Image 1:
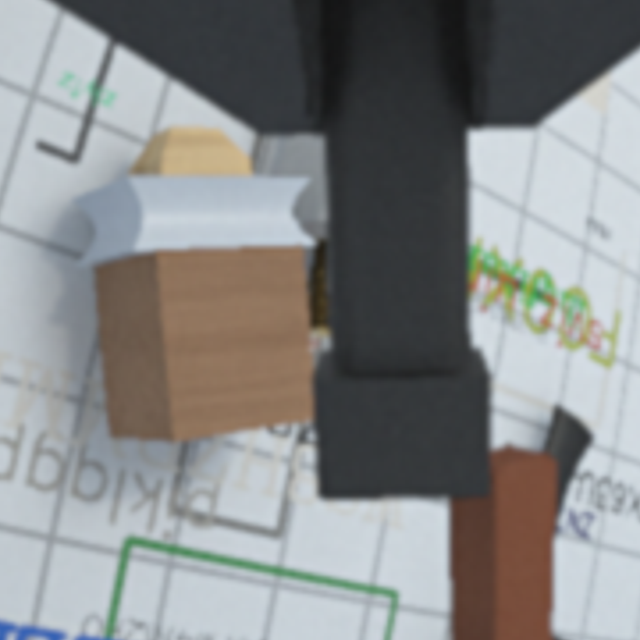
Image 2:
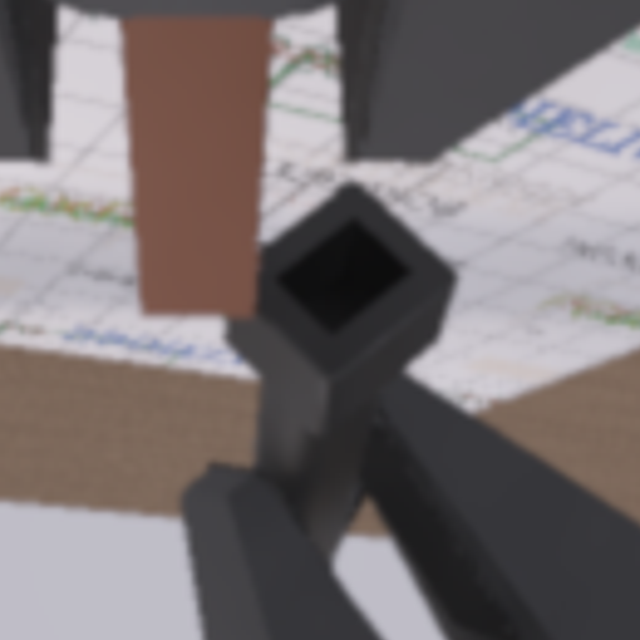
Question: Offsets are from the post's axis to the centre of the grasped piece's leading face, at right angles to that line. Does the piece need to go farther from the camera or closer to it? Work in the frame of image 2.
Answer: Closer to the camera, by 2 mm.
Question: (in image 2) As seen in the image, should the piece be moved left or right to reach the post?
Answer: Left
